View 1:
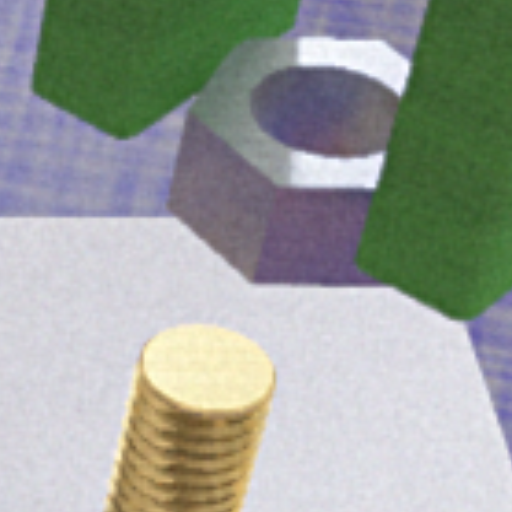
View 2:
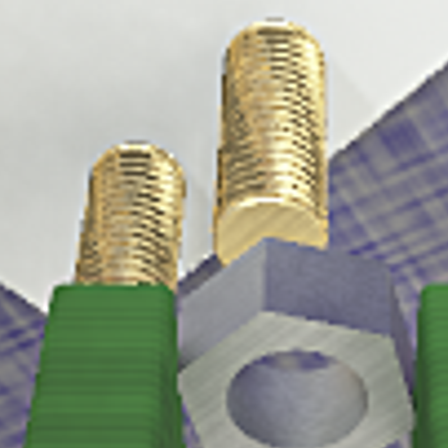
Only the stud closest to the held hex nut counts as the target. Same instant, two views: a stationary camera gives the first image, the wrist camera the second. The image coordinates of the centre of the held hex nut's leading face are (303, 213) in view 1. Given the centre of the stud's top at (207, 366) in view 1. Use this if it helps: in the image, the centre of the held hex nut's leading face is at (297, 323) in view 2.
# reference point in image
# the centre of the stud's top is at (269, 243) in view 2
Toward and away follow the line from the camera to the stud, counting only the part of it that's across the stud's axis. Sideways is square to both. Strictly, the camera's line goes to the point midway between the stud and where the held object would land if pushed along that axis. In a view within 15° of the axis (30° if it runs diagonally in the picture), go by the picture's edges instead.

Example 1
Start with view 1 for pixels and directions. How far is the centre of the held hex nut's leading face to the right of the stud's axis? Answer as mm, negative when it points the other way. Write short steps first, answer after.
Leading end at (303, 213), stud at (207, 366)
Gap along the axis ≈ 16.2 mm
Pushed straight on, it lands at (263, 362)
Its miss has a component of 53.2 px right
Scale that way ≈ 12.12 px/mm
Offset = 53.2 / 12.12 = 4.4 mm
=> 4.4
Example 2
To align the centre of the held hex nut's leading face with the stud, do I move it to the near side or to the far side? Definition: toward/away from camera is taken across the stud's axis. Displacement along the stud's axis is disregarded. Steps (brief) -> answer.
View 1: leading end at (303, 213), stud at (207, 366)
View 2: leading end at (297, 323), stud at (269, 243)
Let g be the gap along the axis, d the offset away from view 1's camera, and s the offset to the right in view 1
s ≈ 4.4 mm
In view 1 it looks 13.7 mm out along the axis: 0.77 g + 0.64 d - 0.01 s = 13.7
In view 2 it looks 7.3 mm out along the axis: 0.64 g - 0.67 d - 0.38 s = 7.3
Solving: g = 16.2 mm, d = 2.0 mm
=> near side
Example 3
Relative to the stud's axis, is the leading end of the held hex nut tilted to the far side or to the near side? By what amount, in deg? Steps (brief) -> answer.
Leading end at (303, 213)
10 mm back along its center line: (329, 112)
If it were straight, that would be at (329, 112)
The difference has a component of 0.0 px to the near side
At about 7.49 px/mm, that's 0.0 / 7.49 = 0.0 mm
Its back end leans asin(0.0 / 10) = 0° that way
=> 0°
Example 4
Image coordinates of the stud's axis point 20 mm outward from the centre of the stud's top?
(253, 179)
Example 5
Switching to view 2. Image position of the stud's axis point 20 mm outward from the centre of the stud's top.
(265, 381)
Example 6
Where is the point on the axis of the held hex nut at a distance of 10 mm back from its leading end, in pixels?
(297, 400)
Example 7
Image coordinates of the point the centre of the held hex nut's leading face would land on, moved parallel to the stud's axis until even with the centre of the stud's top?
(298, 214)
